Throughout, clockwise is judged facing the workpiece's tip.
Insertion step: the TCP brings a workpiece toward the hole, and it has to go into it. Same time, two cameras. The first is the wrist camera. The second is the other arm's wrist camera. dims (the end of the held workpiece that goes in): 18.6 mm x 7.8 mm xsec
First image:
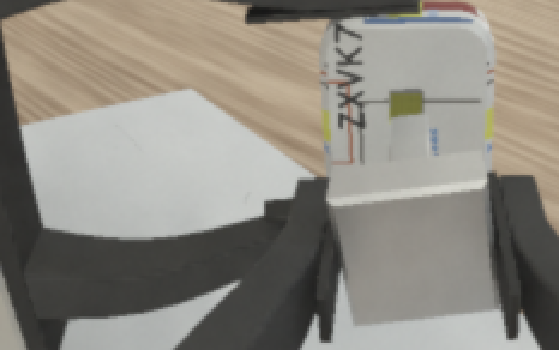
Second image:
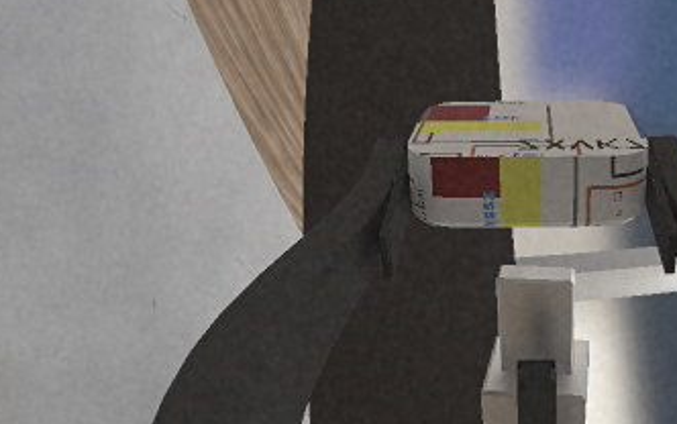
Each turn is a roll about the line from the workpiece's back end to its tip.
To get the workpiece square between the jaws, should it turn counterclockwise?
Yes
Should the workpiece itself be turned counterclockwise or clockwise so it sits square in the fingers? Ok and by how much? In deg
7° counterclockwise
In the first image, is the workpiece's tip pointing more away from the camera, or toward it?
Away
